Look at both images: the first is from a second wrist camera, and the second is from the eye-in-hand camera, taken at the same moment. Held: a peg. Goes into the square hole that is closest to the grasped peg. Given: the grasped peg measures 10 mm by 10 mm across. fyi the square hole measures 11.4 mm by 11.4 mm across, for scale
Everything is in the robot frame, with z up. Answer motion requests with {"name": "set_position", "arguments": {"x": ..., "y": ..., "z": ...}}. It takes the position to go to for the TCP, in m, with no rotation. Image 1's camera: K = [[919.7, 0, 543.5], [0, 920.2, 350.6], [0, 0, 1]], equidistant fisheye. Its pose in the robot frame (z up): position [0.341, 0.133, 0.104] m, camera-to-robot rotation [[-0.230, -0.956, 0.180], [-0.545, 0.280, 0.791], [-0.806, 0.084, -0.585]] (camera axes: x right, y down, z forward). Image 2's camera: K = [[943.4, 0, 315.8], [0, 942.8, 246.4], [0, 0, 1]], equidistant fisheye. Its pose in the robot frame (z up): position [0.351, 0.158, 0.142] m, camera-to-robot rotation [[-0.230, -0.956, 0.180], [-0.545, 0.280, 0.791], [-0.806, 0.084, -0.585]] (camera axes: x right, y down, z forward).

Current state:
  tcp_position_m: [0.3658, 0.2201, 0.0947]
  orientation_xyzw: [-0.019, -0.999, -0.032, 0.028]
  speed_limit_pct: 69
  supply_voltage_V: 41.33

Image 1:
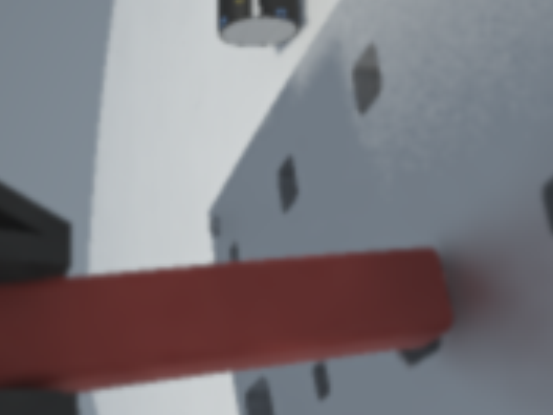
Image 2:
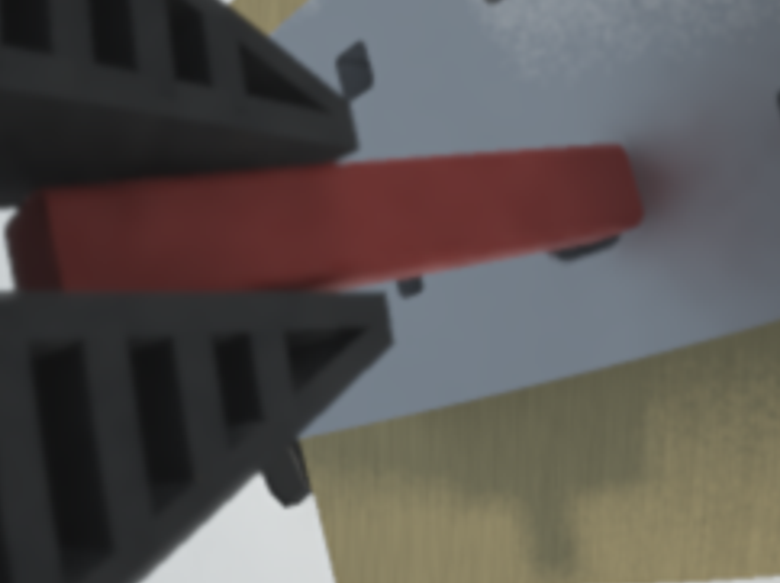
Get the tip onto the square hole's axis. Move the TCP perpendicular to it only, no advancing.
{"name": "set_position", "arguments": {"x": 0.3657, "y": 0.2251, "z": 0.0947}}
